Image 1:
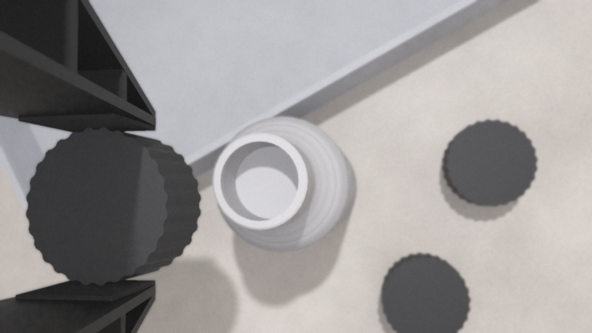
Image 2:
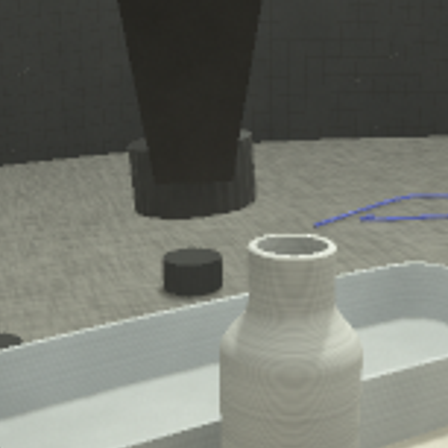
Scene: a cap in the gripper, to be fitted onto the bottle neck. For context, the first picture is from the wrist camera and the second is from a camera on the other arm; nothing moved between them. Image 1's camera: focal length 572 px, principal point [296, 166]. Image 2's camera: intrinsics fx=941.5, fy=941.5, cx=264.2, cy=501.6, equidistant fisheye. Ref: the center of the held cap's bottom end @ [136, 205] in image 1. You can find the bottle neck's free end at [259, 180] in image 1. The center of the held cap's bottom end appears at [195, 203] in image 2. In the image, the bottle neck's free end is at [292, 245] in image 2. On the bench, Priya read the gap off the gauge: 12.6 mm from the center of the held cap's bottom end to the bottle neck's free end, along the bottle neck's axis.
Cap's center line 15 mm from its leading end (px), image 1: [97, 205]
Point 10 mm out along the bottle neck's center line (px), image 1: [249, 179]
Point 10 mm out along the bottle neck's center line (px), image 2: [292, 206]
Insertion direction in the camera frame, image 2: [0.00, 0.85, 0.53]
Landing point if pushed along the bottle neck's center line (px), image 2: [197, 253]
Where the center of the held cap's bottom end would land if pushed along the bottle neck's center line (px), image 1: [159, 204]

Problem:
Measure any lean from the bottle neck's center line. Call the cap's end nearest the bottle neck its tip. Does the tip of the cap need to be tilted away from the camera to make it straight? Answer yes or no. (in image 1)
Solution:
yes

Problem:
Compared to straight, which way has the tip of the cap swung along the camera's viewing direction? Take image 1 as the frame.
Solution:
Toward the camera

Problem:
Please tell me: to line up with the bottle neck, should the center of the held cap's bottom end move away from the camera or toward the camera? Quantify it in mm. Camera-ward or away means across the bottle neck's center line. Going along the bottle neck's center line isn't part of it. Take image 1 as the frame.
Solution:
Toward, 23.6 mm

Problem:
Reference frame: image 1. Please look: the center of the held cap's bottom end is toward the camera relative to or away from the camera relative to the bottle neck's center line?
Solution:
Away

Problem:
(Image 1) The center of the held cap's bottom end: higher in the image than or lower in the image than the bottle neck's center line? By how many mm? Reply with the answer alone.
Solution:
Lower, 6.0 mm

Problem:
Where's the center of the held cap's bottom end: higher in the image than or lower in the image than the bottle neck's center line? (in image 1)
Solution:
Lower

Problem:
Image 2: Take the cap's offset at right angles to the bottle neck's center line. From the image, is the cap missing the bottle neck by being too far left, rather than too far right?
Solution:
Yes

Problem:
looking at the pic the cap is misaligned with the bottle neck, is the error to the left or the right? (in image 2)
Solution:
to the left
